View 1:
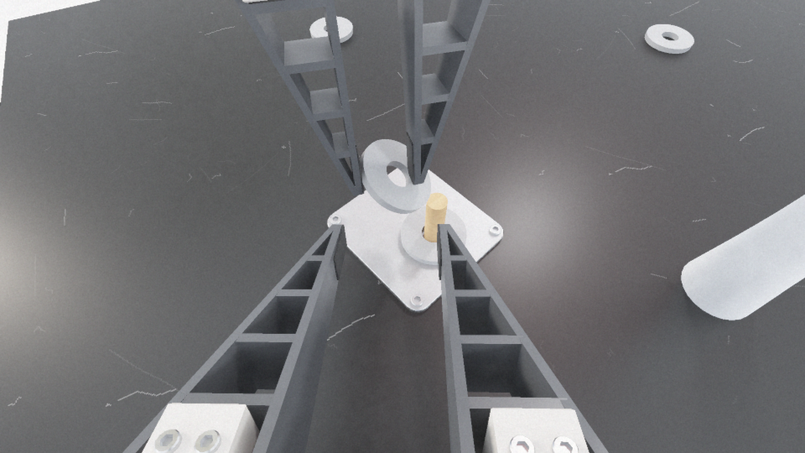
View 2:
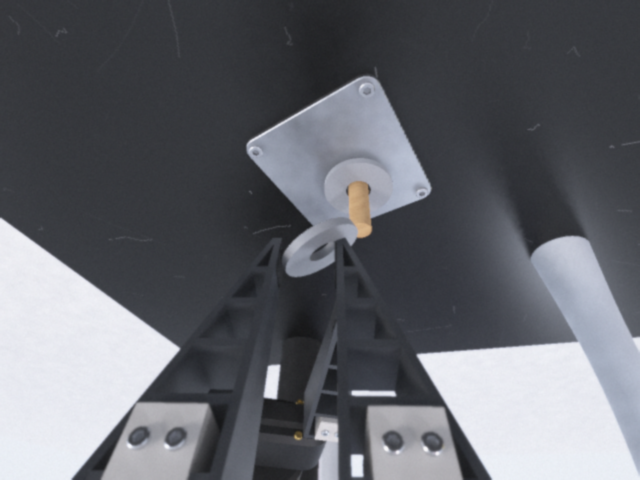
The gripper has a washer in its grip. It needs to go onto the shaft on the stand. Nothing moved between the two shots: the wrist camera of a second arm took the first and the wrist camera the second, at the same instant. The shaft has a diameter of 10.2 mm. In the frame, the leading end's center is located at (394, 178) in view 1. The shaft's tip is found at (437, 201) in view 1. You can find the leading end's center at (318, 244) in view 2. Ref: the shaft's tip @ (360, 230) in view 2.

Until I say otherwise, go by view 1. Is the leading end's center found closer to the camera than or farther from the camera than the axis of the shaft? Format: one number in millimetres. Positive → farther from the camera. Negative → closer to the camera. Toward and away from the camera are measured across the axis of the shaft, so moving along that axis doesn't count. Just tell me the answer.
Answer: 1.2
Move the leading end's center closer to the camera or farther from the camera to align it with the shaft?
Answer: Closer
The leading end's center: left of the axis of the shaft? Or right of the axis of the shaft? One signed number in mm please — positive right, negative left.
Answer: -20.3
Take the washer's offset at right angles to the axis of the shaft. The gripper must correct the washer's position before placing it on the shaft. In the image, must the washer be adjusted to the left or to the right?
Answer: To the right
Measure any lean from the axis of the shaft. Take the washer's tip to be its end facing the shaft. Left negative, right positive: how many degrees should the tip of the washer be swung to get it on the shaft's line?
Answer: 34°
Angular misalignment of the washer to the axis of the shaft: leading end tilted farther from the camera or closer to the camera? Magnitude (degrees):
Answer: Farther, 4 degrees
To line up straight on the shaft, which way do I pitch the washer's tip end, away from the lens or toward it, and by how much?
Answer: Toward the lens, 4°
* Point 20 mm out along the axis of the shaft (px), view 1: (440, 173)
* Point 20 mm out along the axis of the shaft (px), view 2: (362, 264)
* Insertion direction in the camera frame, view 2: [0.03, -0.76, 0.65]
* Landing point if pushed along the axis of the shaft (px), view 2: (319, 220)
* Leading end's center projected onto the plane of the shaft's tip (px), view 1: (394, 197)
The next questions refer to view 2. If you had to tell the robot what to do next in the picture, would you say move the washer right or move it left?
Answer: I'd say move it right.
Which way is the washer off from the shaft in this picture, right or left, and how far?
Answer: Left, 19.2 mm
